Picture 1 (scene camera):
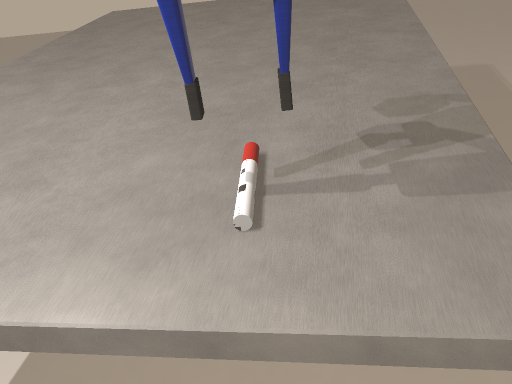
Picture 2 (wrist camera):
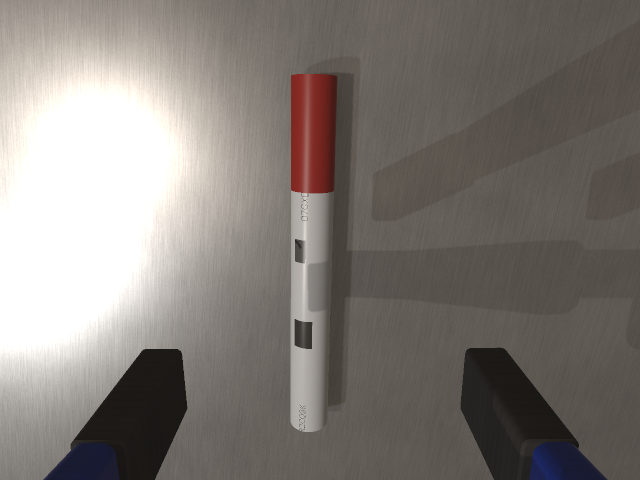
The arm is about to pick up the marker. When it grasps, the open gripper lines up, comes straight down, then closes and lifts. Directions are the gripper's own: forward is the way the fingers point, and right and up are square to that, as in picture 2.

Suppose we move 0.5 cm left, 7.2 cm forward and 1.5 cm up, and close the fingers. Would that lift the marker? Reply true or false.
true
